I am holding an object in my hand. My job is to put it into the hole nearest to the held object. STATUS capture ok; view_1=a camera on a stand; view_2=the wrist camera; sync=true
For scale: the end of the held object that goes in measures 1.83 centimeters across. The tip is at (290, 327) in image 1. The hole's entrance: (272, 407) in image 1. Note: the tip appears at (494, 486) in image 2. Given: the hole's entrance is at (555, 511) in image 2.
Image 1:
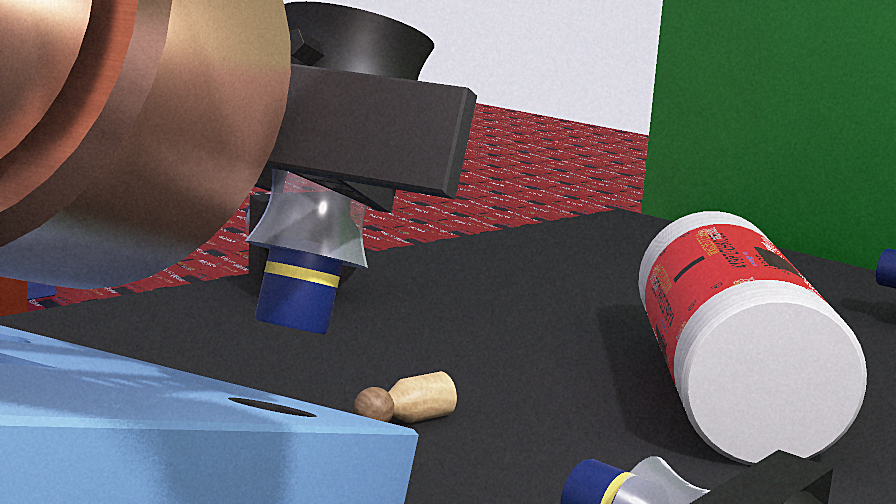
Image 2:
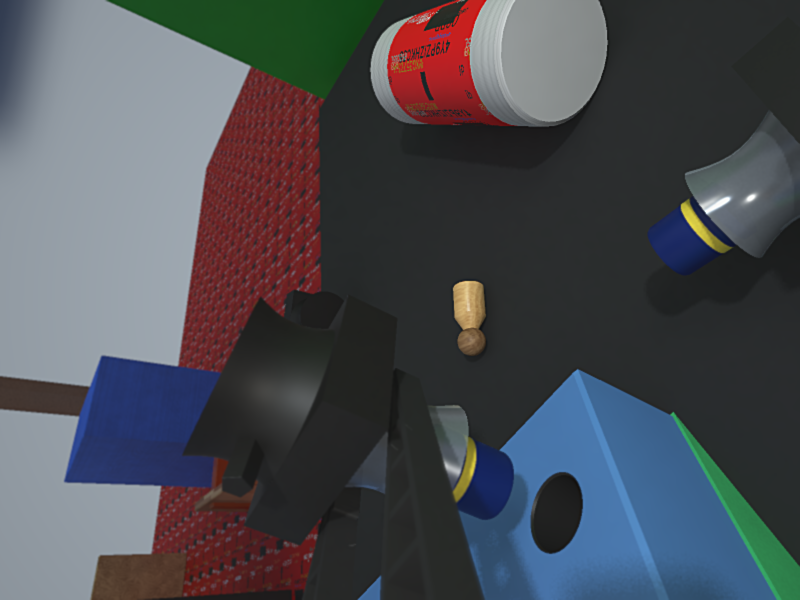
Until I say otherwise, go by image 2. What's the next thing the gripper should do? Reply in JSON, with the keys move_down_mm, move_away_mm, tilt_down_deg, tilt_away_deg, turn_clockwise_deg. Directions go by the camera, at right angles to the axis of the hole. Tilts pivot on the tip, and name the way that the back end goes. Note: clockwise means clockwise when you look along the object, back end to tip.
{"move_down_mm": 0.0, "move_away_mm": 0.0, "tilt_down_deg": 0, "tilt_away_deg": 0, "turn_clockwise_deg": 0}
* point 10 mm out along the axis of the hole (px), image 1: (281, 367)
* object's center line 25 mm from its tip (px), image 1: (312, 228)
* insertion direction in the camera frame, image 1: [-0.21, 0.97, -0.08]
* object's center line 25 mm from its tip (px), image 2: (413, 452)
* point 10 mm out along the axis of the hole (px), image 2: (525, 498)
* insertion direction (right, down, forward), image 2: [0.88, 0.43, 0.22]
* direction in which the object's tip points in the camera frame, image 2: [0.88, 0.43, 0.22]
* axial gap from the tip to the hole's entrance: 20 mm
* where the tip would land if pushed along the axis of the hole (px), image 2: (555, 511)
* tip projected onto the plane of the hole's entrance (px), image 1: (272, 407)
